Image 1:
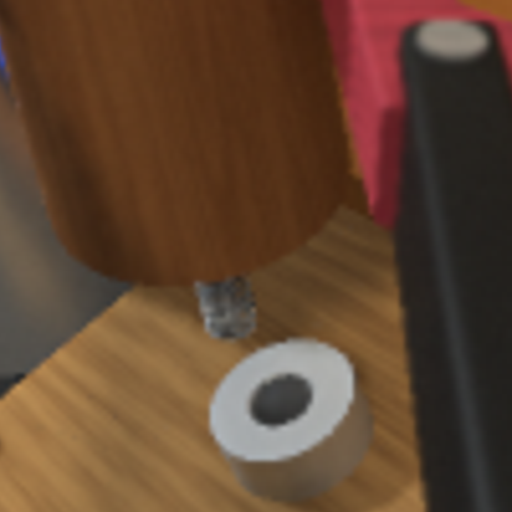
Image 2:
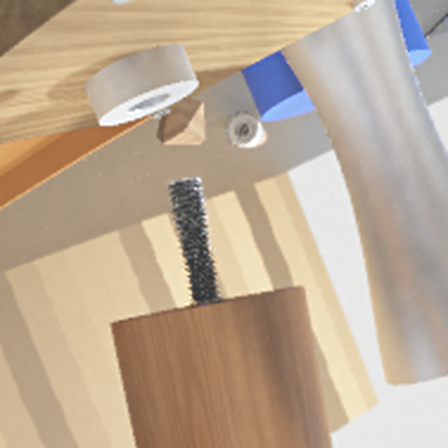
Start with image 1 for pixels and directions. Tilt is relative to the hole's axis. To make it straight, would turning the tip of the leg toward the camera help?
Yes
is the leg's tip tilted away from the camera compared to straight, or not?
yes
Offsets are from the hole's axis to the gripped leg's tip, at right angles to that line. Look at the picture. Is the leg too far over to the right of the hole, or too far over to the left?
left
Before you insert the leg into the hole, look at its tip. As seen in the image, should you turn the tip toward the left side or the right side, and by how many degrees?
The right side, 10 degrees
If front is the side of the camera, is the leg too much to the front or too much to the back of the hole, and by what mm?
Too much to the front, 1.8 mm.
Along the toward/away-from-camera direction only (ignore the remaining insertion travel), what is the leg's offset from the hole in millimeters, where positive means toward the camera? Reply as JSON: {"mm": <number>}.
{"mm": 1.8}
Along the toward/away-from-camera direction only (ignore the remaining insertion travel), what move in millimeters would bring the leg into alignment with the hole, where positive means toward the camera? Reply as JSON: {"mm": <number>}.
{"mm": -1.8}
